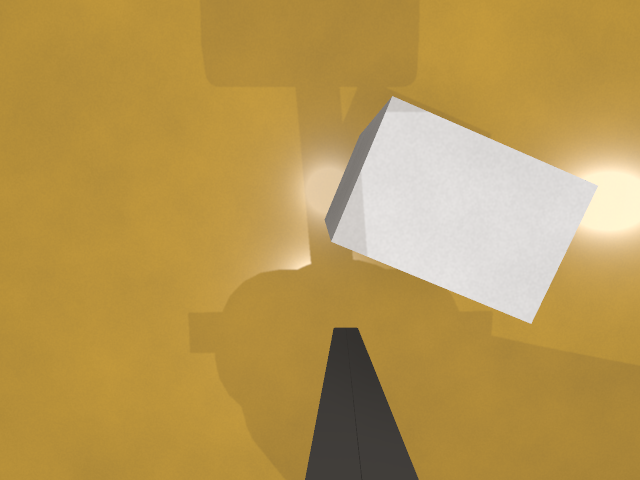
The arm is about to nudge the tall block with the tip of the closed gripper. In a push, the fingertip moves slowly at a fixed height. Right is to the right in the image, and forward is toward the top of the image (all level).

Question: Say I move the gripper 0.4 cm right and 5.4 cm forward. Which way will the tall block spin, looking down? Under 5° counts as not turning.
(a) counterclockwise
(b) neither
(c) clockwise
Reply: c

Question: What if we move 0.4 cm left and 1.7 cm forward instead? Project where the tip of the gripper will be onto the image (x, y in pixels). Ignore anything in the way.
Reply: [333, 285]

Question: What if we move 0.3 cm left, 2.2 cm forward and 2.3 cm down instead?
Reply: [334, 260]
